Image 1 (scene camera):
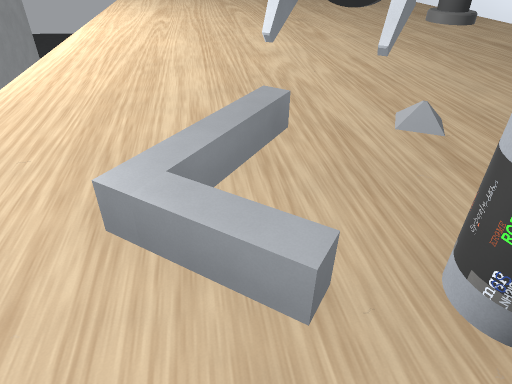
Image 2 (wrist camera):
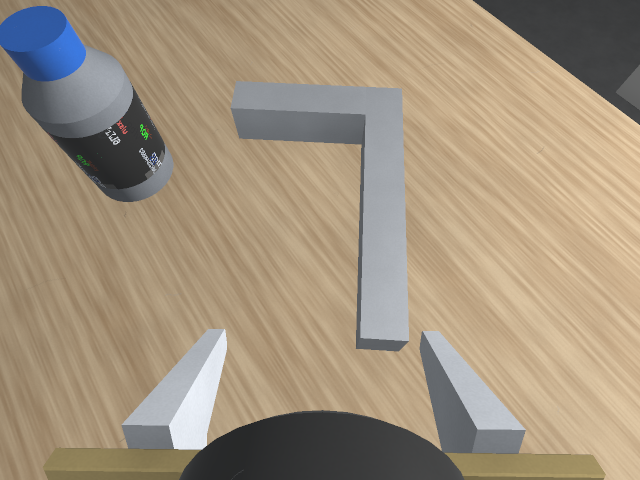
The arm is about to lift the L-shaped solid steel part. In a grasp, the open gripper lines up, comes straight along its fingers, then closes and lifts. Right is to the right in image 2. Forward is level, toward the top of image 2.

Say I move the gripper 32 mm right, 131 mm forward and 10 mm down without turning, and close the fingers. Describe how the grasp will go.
The fingers miss it, and close on air.

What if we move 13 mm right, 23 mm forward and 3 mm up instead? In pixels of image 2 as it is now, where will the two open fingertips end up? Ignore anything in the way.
[263, 278] and [450, 280]

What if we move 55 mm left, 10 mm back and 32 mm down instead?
[117, 373] and [282, 375]

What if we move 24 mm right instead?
[288, 337] and [483, 339]

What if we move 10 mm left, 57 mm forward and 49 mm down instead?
[238, 250] and [372, 251]

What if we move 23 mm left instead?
[166, 337] and [360, 339]

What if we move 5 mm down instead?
[228, 339] and [418, 341]

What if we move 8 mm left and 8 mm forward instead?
[208, 316] and [398, 317]

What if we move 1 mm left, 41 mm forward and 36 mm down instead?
[247, 269] and [393, 270]
